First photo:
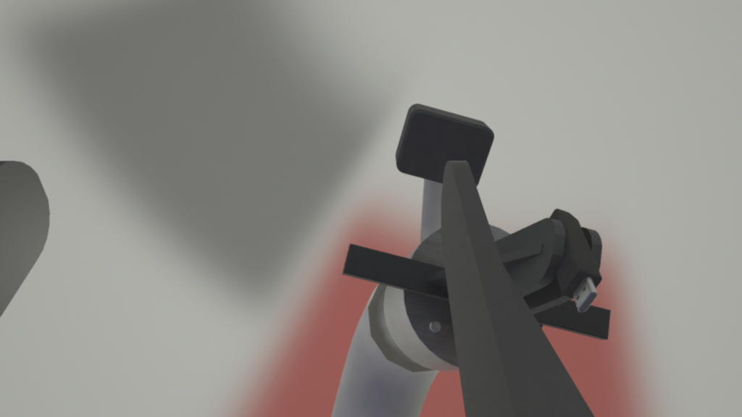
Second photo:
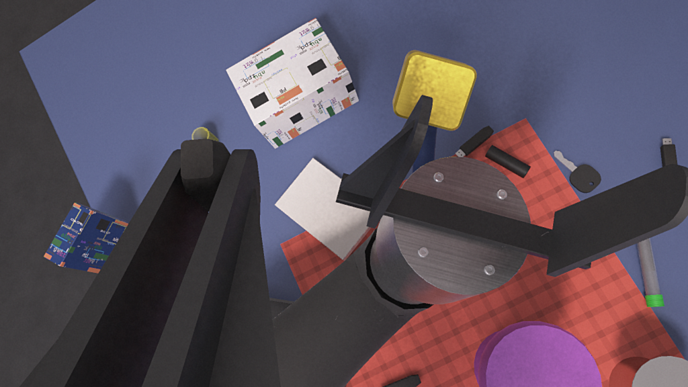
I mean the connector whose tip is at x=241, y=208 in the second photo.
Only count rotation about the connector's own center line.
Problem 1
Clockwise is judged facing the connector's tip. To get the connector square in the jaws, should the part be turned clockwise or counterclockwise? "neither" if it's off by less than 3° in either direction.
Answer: Counterclockwise

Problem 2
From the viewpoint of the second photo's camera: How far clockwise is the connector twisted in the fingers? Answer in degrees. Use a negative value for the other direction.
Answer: -5

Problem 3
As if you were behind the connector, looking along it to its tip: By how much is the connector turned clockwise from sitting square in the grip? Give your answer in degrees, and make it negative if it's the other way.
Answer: -5

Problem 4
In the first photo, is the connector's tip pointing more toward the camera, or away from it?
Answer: Toward

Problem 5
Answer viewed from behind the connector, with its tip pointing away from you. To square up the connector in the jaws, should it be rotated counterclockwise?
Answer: No
